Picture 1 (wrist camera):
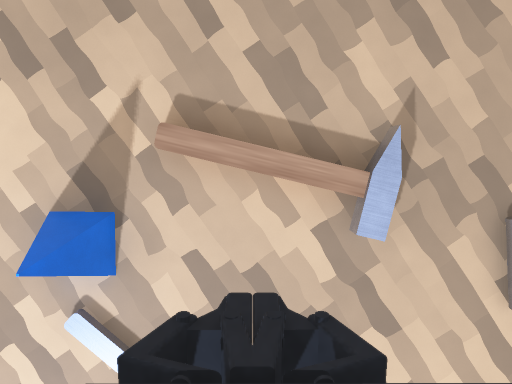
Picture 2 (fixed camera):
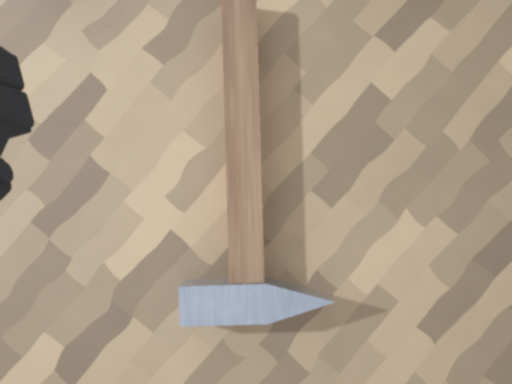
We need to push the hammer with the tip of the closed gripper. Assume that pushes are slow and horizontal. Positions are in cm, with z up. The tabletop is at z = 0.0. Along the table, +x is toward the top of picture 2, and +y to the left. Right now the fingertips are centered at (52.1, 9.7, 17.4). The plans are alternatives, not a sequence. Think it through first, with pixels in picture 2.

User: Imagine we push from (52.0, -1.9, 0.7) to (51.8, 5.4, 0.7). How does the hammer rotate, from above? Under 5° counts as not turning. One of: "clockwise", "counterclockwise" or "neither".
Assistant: Center of mass: (242, 282)
Path: (338, 157) to (215, 161)
Looking along the push, its line passes 7.1 cm right of the center of mass.
Pushing on the right turns it counterclockwise.
Answer: counterclockwise

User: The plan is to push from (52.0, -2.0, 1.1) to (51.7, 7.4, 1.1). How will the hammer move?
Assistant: Center of mass: (242, 282)
Path: (342, 157) to (179, 161)
Looking along the push, its line passes 7.1 cm right of the center of mass.
Pushing on the right turns it counterclockwise.
Answer: It slides, and turns counterclockwise by about 40° (seen from above).
